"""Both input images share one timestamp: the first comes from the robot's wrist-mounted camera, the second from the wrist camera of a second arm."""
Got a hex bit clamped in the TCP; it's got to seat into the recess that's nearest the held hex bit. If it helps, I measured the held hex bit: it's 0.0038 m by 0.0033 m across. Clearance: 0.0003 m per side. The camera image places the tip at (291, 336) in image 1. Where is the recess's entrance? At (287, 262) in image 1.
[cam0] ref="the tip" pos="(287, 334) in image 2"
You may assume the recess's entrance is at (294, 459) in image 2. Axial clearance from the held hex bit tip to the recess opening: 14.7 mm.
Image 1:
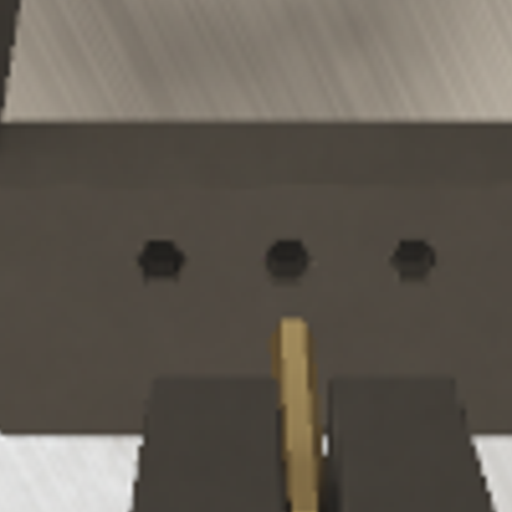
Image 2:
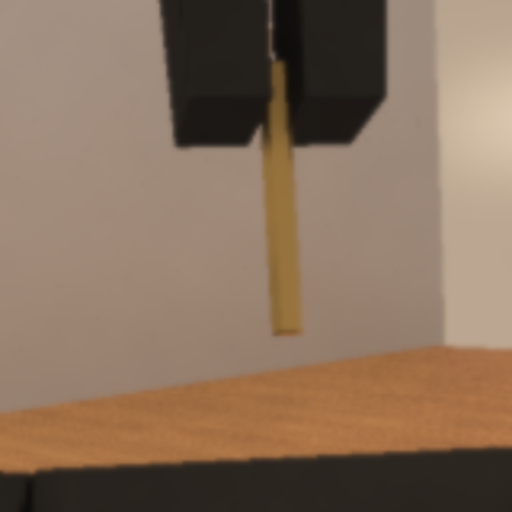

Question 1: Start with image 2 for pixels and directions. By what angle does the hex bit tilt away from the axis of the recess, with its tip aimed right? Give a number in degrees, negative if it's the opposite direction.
+0.1
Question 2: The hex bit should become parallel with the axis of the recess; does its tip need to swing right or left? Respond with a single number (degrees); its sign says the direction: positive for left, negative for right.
+0.1
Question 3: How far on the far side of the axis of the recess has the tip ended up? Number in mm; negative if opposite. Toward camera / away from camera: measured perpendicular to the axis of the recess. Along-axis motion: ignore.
0.0
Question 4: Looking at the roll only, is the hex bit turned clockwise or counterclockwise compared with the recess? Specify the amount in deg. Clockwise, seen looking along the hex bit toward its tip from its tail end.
Can't tell exactly from this view: somewhere between 12.0 deg clockwise and 20.0 deg counterclockwise. A closer look or another angle would help.
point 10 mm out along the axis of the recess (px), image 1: (290, 311)
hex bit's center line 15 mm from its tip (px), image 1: (297, 423)
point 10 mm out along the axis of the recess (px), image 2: (289, 374)
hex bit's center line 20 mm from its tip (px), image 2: (278, 164)
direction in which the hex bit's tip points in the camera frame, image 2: [0.06, 1.00, 0.02]
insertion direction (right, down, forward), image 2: [0.05, 1.00, 0.02]
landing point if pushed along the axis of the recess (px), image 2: (294, 459)
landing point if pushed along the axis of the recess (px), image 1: (287, 262)
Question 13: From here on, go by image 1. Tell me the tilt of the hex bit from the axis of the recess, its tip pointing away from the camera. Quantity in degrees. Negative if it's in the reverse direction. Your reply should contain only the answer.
0.0
